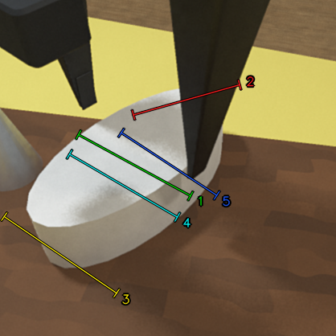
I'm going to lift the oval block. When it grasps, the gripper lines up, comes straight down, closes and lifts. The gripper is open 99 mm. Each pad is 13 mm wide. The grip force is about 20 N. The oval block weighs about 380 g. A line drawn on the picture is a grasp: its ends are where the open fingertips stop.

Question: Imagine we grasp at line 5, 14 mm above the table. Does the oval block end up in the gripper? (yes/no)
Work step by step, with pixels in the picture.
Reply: Open fingertips: (121, 132) and (216, 195)
Way in: clear.
The fingers overlap it by 27 mm from their tips.
Width at the pads: 75 mm
Once gripped, the pads press on it head-on.
Weight: about 380 g
Center of mass: (139, 168), 22 mm horizontally from the middle of where it's gripped
The pads can hold that.
Answer: yes
